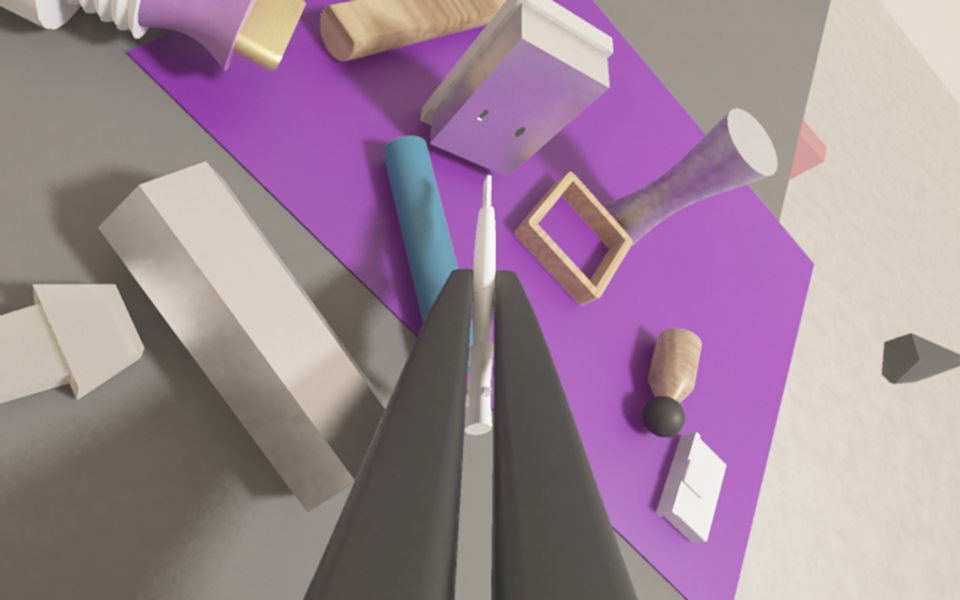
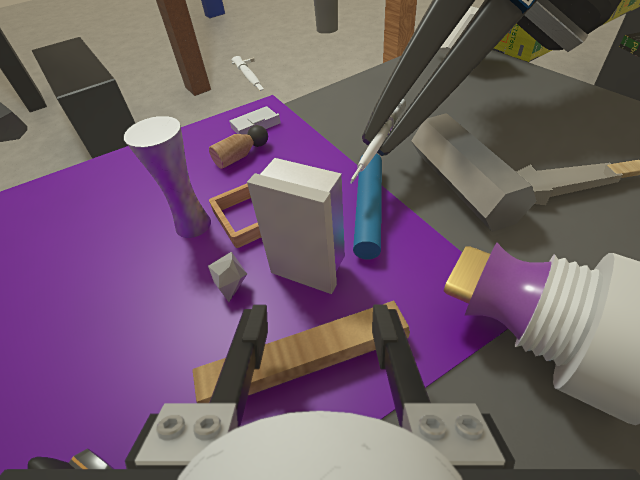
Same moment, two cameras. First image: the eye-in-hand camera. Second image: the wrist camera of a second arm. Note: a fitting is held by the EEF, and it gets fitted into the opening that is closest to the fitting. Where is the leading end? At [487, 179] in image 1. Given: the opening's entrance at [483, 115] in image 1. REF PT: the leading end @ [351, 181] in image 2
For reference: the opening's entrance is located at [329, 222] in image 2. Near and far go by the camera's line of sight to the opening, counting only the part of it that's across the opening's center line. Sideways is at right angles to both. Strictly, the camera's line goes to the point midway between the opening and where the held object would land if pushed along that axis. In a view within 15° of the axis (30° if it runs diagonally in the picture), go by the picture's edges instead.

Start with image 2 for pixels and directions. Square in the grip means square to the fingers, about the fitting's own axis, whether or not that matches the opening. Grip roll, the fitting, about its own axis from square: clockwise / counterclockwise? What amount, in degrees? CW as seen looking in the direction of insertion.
16 degrees clockwise

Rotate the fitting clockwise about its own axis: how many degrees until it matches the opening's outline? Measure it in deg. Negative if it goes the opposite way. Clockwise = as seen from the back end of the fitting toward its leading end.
16

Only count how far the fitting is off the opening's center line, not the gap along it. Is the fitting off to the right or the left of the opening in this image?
The left

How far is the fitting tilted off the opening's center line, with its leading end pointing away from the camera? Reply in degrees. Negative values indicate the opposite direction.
3

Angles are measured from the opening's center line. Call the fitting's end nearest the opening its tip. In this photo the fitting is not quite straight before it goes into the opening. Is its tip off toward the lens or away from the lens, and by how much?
Away from the lens, 3°

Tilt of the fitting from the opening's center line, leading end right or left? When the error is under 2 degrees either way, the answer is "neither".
neither

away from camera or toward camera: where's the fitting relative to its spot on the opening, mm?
toward camera, 4 mm

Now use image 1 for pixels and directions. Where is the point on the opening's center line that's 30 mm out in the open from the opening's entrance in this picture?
[480, 194]

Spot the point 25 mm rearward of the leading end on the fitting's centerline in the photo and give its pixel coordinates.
[484, 252]

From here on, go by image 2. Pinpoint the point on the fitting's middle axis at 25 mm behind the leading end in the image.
[370, 152]

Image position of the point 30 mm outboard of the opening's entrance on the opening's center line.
[353, 183]

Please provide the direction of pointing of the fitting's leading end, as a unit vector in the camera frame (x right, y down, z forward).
[-0.45, 0.70, -0.55]

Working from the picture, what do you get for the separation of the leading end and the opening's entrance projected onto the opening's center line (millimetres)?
27

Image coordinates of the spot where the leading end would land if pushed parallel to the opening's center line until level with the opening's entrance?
[329, 216]

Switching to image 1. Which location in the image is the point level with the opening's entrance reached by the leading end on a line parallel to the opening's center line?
[489, 107]
